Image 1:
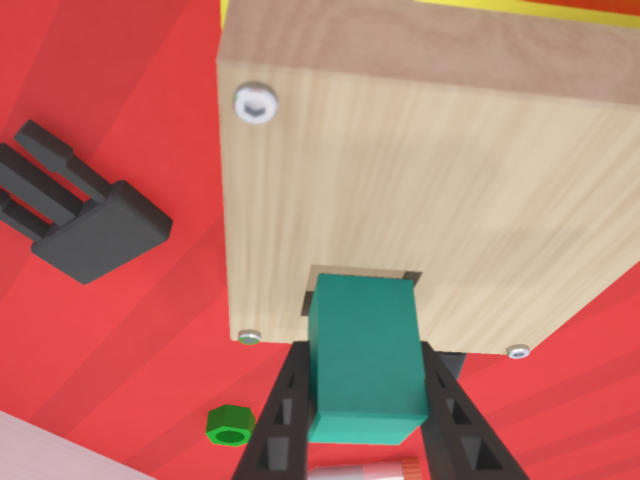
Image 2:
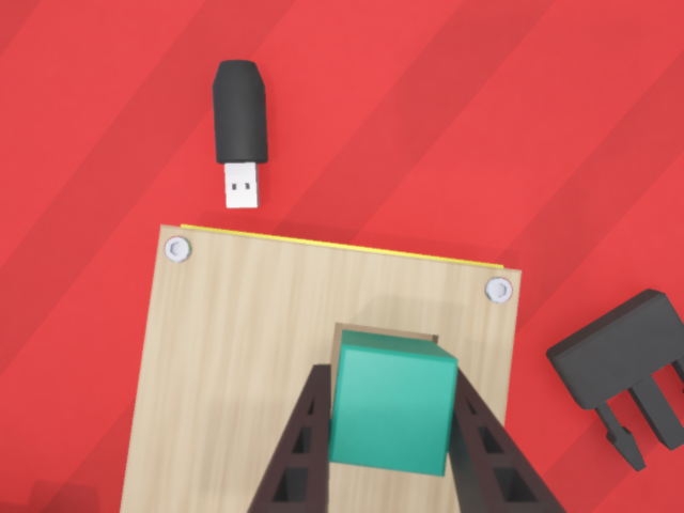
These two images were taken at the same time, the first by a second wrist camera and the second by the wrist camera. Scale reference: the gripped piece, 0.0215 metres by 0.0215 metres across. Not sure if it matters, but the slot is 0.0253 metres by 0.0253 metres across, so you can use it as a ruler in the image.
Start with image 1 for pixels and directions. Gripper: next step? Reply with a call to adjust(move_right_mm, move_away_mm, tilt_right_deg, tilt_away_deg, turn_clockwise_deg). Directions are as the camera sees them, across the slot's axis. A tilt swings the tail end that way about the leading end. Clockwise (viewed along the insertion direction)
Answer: adjust(0.1, -0.5, 0, 0, 0)

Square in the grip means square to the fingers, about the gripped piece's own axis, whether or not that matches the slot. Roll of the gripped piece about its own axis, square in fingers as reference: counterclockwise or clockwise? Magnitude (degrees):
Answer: 7° clockwise

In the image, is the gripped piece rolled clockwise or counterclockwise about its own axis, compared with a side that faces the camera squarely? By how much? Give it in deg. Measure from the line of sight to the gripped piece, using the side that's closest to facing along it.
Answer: 12° clockwise
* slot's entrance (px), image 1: [357, 295]
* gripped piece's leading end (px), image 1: [356, 297]
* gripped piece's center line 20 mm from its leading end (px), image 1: [360, 377]
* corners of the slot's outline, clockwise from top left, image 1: [311, 264], [423, 271], [395, 321], [300, 316]
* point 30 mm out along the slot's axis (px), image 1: [363, 423]
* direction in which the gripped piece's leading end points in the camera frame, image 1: [0.00, -0.81, 0.58]
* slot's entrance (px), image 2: [380, 380]
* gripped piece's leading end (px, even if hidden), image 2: [380, 379]
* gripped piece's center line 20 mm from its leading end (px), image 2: [388, 397]
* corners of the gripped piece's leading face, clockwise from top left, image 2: [345, 332], [427, 342], [417, 425], [334, 415]
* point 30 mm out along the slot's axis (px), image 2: [392, 412]
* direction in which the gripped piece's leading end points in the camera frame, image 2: [0.00, 0.04, 1.00]
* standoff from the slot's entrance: 0.2 mm
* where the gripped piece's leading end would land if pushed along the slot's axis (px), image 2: [380, 378]
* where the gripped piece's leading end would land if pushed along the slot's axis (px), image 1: [356, 296]

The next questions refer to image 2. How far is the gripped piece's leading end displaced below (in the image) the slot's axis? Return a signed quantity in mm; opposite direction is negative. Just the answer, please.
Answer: -0.5
